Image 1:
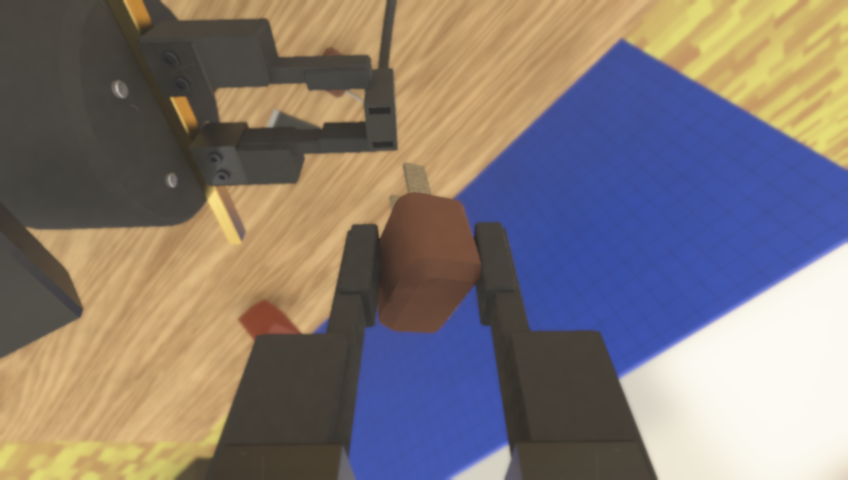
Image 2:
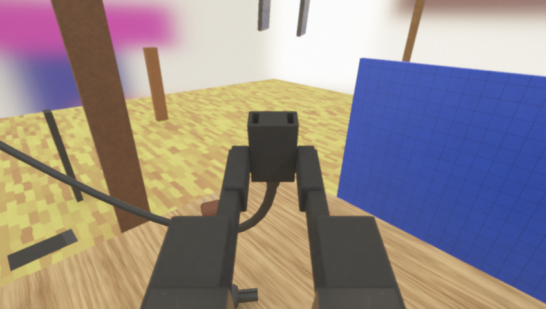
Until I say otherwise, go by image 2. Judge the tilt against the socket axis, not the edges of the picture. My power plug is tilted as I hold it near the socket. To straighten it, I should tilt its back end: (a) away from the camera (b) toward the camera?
b
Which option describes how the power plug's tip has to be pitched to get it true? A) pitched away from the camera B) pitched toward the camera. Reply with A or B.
A
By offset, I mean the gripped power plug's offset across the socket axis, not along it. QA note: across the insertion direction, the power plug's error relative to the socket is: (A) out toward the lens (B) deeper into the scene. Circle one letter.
B
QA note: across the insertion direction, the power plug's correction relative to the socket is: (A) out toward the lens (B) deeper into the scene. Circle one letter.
A
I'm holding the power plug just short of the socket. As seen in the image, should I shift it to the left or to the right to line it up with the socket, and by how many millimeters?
To the left, 3 mm
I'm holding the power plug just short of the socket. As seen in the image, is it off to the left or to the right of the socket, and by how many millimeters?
To the right, 3 mm
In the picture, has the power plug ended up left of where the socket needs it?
No
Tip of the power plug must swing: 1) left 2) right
2
